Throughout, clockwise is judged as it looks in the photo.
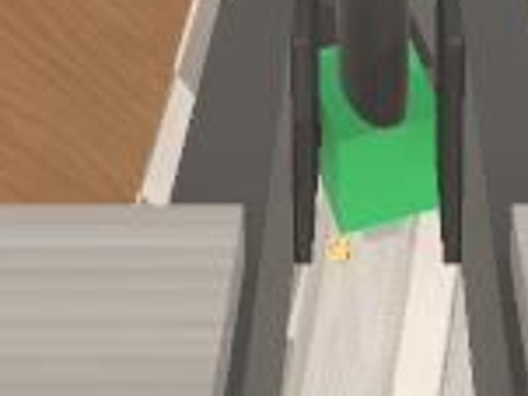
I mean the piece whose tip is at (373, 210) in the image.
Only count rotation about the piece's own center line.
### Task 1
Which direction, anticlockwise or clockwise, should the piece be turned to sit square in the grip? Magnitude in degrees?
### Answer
Clockwise, 18 degrees
